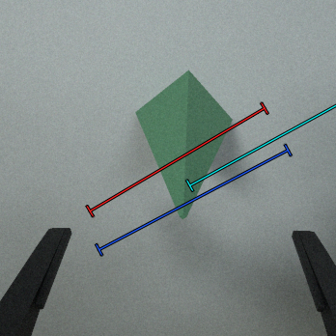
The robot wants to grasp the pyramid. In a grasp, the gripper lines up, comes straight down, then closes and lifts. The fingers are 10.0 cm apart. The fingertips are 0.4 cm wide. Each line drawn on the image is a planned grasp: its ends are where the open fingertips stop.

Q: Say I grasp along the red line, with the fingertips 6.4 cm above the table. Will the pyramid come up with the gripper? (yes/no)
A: no
